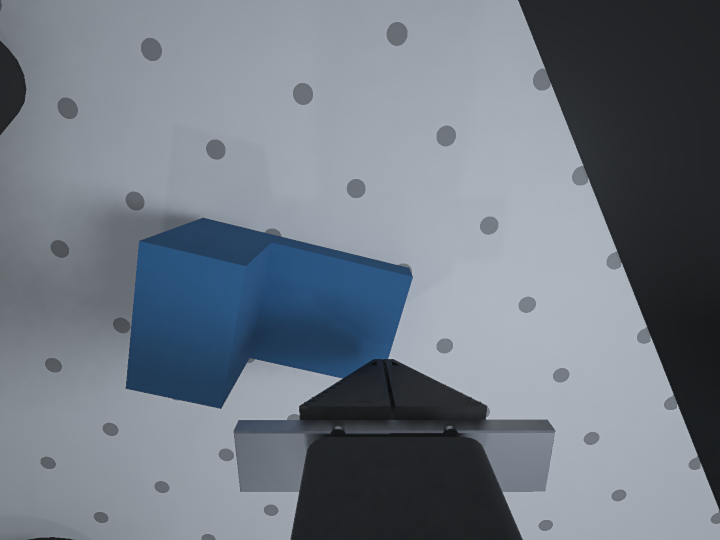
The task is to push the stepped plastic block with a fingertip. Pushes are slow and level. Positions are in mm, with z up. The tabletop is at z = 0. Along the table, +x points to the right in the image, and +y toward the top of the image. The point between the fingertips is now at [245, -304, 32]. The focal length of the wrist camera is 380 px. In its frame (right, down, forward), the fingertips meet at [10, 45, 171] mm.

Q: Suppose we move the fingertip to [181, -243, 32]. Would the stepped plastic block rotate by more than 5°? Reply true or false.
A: true

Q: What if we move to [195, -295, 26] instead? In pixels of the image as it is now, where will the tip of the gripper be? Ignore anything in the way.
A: [272, 344]

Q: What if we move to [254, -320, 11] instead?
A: [396, 375]

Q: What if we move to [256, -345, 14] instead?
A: [399, 420]
